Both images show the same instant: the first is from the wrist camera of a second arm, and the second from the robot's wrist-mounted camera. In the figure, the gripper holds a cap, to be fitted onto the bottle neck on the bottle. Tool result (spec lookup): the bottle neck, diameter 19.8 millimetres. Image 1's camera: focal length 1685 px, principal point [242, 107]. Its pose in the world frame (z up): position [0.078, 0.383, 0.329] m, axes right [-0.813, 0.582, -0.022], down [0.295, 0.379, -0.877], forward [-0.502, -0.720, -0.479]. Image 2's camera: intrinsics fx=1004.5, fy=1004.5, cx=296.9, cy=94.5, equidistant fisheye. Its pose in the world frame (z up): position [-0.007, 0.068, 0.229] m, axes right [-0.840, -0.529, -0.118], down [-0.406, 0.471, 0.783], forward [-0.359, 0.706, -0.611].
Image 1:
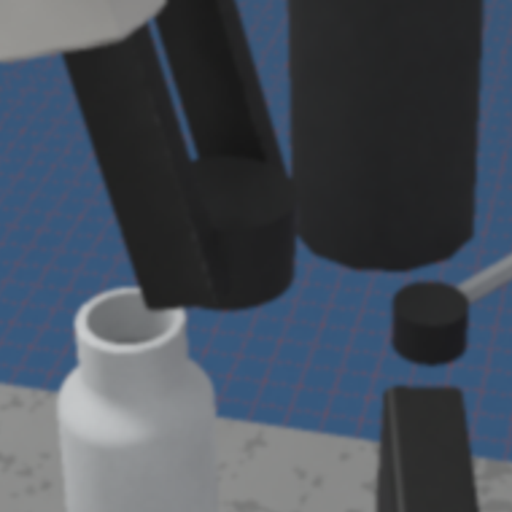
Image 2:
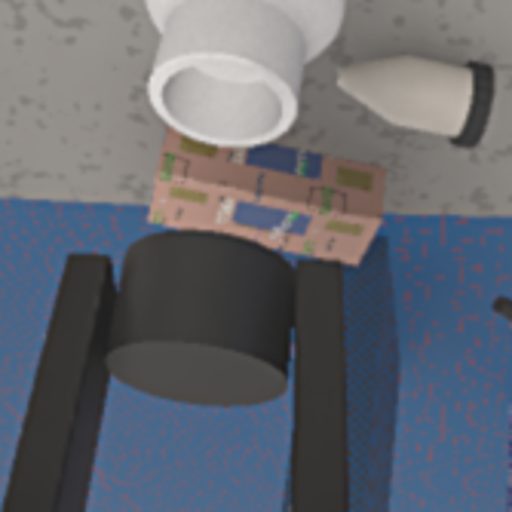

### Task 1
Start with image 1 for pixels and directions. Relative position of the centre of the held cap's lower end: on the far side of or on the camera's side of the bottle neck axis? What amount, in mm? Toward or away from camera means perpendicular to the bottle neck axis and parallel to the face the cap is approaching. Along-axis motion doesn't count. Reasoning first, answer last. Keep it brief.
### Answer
Image 1: leading end at [224, 271], bottle neck at [130, 318]
Image 2: leading end at [210, 270], bottle neck at [221, 104]
Let g be the gap along the axis, d the offset away from image 1's camera, and s the offset to the right in image 1
s ≈ 16.8 mm
In image 1 it looks 6.7 mm out along the axis: 0.81 g + 0.58 d - 0.02 s = 6.7
In image 2 it looks 22.9 mm out along the axis: 0.81 g - 0.35 d + 0.48 s = 22.9
Solving: g = 14.7 mm, d = -8.4 mm
Answer: camera's side, 8.4 mm
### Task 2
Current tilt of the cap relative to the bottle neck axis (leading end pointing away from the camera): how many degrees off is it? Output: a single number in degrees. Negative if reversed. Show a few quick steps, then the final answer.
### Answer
Leading end at [224, 271]
10 mm back along its center line: [225, 222]
If it were straight, that would be at [222, 222]
The difference has a component of 0.6 px away from the camera
At about 3.19 px/mm, that's 0.6 / 3.19 = 0.2 mm
Its rear end leans asin(0.2 / 10) = 1° that way, so its leading end points towards the camera
Answer: -1
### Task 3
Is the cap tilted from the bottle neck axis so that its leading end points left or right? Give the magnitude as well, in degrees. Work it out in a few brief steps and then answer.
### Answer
Leading end at [224, 271]
10 mm back along its center line: [225, 222]
If it were straight, that would be at [222, 222]
The difference has a component of 2.7 px right
At about 5.9 px/mm, that's 2.7 / 5.9 = 0.5 mm
Its rear end leans asin(0.5 / 10) = 3° that way, so its leading end points left
Answer: left, 3°
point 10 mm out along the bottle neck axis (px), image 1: [127, 272]
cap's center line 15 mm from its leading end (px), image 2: [196, 370]
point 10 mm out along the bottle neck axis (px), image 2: [208, 167]
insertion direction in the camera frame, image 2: [0.12, -0.78, 0.61]
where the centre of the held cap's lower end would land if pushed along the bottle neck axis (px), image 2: [227, 182]
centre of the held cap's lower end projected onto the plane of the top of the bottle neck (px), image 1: [226, 341]
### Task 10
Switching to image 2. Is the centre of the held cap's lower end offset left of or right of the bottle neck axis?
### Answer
right
